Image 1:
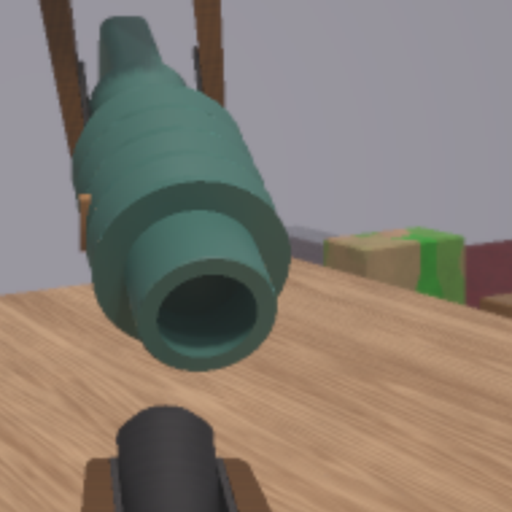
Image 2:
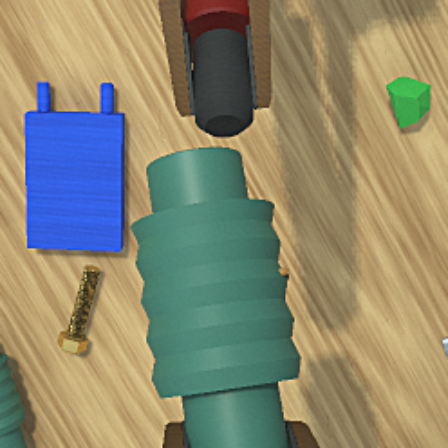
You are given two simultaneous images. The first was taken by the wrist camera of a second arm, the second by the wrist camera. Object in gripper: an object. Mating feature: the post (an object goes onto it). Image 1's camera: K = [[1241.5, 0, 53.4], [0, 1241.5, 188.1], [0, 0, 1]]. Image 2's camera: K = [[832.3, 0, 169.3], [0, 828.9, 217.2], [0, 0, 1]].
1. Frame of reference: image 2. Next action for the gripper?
Swing the object's tail end 6.7° left and 17.8° to the near side, pivoting on its leading end. Move the object 6.4 mm right and 5.5 mm to the far side. Then slide it straight on.
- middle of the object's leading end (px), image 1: (207, 316)
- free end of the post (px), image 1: (163, 421)
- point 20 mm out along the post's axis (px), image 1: (155, 293)
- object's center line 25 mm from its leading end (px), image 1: (174, 214)
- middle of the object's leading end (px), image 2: (193, 161)
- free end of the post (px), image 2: (224, 126)
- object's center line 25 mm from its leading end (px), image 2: (213, 290)
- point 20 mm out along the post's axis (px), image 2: (229, 212)
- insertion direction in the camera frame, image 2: [-0.01, -0.87, 0.49]
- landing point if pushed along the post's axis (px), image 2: (192, 111)
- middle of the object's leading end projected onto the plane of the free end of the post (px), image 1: (215, 395)

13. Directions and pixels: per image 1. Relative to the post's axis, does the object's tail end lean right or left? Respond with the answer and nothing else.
left

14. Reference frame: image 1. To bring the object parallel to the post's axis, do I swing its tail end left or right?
right
